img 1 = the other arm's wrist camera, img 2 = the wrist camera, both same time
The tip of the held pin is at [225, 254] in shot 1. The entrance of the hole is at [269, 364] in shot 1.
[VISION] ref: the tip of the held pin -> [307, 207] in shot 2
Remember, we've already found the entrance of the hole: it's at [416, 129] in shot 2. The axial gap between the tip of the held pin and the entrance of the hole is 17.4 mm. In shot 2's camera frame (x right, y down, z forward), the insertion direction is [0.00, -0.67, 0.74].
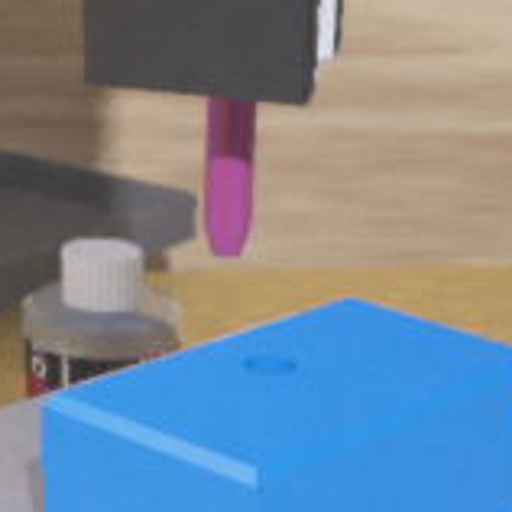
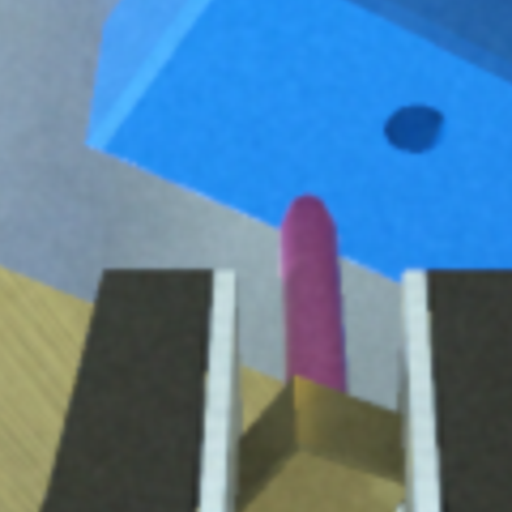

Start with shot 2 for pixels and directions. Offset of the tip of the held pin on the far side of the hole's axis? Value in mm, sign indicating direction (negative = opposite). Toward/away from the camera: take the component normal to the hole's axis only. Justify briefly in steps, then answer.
Shot 2: leading end at [307, 207], hole at [416, 129]
Shot 1: leading end at [225, 254], hole at [269, 364]
Let g be the gap along the axis, d the offset away from shot 2's camera, and s the offset to the right in shot 2
s ≈ -11.9 mm
In shot 2 it looks 7.3 mm out along the axis: 0.66 g + 0.75 d + 0.04 s = 7.3
In shot 1 it looks 12.7 mm out along the axis: 0.94 g - 0.03 d + 0.33 s = 12.7
Solving: g = 17.5 mm, d = -5.1 mm
=> -5.1
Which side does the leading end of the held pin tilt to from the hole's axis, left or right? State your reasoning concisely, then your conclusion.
Leading end at [307, 207]
30 mm back along its center line: [319, 440]
If it were straight, that would be at [305, 439]
The difference has a component of 14.0 px right
At about 11.21 px/mm, that's 14.0 / 11.21 = 1.2 mm
Its tail end leans asin(1.2 / 30) = 2° that way, so its leading end points left
=> left
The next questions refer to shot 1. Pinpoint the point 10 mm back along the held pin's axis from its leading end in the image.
[229, 168]
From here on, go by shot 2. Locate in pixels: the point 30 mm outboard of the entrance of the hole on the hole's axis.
[429, 328]
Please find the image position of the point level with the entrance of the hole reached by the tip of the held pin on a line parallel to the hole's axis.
[308, 98]
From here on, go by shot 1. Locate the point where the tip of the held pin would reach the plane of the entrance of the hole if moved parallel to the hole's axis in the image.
[221, 392]
